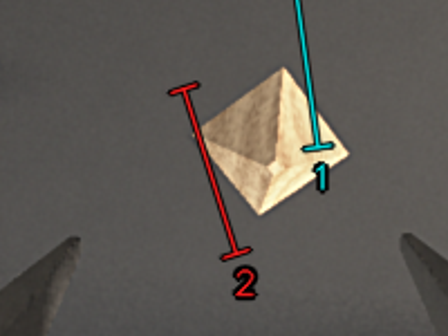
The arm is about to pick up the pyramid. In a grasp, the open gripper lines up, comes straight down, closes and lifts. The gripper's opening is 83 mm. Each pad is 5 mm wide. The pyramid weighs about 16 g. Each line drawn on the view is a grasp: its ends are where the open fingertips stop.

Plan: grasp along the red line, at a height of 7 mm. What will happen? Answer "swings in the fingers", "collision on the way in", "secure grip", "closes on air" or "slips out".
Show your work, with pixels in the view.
Open fingertips: (183, 89) and (236, 253)
Way in: clear.
Between the pads: nothing. They close 2 mm short of it.
Answer: closes on air
